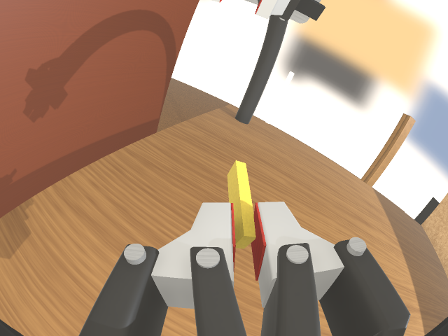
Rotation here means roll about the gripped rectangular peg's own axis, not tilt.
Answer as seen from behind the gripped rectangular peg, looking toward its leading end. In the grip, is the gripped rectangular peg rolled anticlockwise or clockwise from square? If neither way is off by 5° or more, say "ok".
Clockwise

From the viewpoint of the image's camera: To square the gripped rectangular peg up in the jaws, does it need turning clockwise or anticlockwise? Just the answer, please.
Anticlockwise

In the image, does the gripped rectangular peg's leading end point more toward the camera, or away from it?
Away

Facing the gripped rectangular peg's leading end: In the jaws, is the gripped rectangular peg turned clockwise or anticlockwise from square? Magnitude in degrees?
22° anticlockwise

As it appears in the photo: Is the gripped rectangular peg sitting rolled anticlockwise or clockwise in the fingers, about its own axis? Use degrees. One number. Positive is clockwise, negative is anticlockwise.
+22
